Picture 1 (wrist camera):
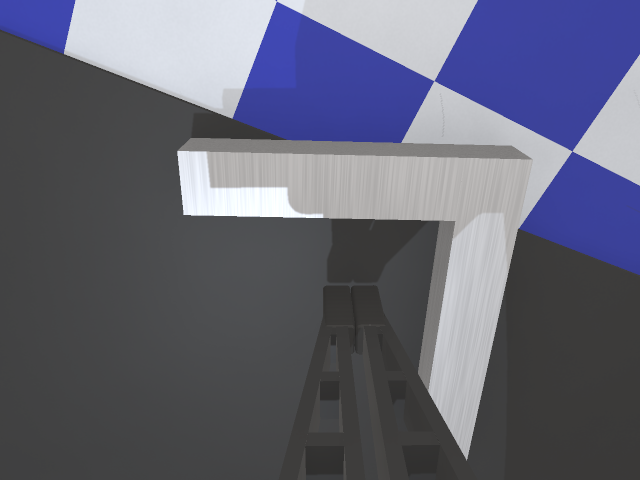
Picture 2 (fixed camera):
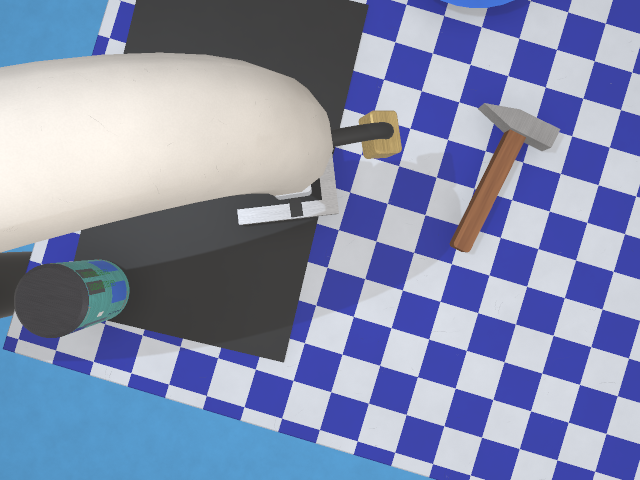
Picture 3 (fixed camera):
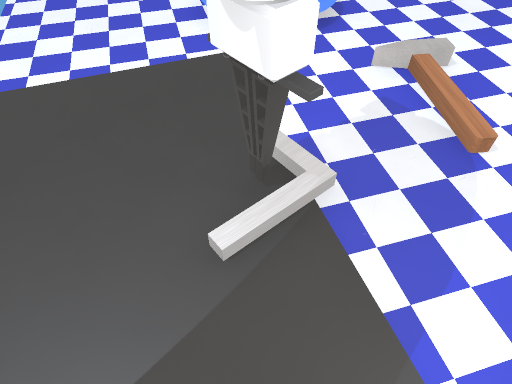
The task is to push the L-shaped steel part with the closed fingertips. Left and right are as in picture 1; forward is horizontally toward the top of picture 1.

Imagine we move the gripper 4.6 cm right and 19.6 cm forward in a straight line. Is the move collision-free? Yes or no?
No
